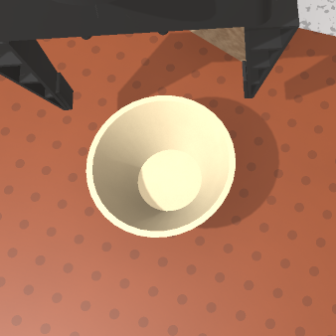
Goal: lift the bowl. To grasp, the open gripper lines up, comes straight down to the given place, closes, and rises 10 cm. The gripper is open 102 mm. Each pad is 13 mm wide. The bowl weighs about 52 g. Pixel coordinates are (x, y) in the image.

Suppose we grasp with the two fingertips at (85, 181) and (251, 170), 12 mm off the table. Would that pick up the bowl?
Yes
